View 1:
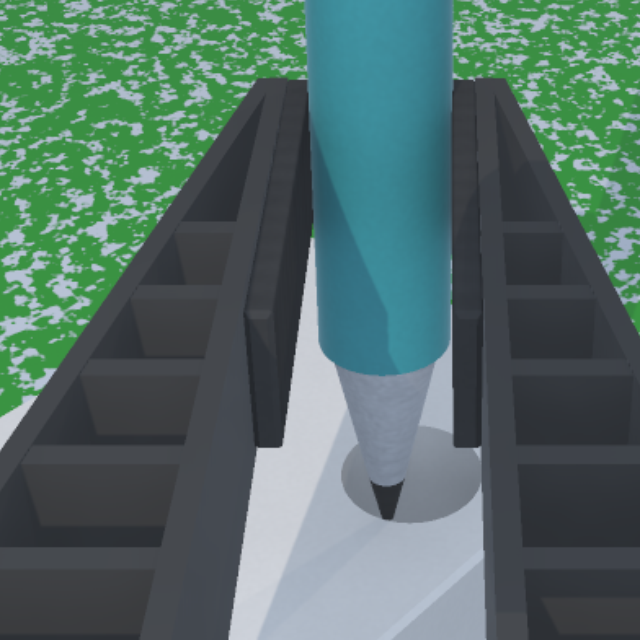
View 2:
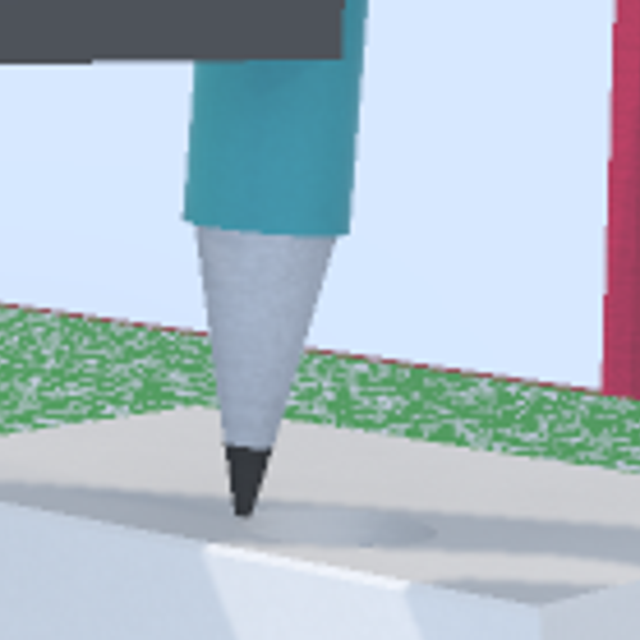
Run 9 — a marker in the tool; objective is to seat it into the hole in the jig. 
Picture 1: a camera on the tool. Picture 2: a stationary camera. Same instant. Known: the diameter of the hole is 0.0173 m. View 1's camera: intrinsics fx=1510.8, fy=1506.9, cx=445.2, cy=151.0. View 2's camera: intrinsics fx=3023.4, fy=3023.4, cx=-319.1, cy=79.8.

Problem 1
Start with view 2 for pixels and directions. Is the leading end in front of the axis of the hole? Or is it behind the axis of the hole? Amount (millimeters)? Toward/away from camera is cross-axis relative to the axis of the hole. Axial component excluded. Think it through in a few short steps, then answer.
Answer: View 2: leading end at [243, 515], hole at [334, 526]
View 1: leading end at [387, 516], hole at [411, 472]
Let g be the gap along the axis, d the offset away from view 2's camera, and s the offset to the right in view 2
s ≈ -7.9 mm
In view 2 it looks 0.5 mm out along the axis: 0.98 g + 0.18 d = 0.5
In view 1 it looks -2.9 mm across the axis (right is positive): -0.99 d + 0.13 s = -2.9
Solving: g = 0.2 mm, d = 1.9 mm
Answer: 1.9 mm behind
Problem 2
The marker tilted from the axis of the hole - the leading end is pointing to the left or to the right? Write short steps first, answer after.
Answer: Leading end at [243, 515]
30 mm back along its center line: [269, 178]
If it were straight, that would be at [252, 177]
The difference has a component of 16.9 px to the right
At about 11.59 px/mm, that's 16.9 / 11.59 = 1.5 mm
Its top leans asin(1.5 / 30) = 3° that way, so its leading end points to the left
Answer: Left
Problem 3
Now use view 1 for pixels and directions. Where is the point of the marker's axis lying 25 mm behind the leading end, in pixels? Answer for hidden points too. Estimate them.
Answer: [384, 341]
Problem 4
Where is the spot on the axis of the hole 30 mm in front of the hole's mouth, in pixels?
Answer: [408, 271]
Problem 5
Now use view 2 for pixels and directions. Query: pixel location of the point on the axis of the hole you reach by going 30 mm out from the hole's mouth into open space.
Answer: [345, 184]
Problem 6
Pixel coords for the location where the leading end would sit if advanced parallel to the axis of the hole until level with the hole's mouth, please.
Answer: [243, 517]
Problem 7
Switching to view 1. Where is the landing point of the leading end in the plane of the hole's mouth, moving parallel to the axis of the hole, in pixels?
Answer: [387, 517]
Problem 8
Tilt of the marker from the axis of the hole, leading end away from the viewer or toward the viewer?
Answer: Toward
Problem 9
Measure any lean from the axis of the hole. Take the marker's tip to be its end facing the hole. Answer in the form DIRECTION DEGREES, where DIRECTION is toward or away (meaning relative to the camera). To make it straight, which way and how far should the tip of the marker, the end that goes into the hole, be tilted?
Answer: away 3
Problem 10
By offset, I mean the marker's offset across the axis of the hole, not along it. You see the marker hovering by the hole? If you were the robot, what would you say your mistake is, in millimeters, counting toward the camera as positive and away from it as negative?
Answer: +7.6 mm
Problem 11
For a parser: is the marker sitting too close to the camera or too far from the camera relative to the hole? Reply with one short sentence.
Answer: It is too close to the camera.
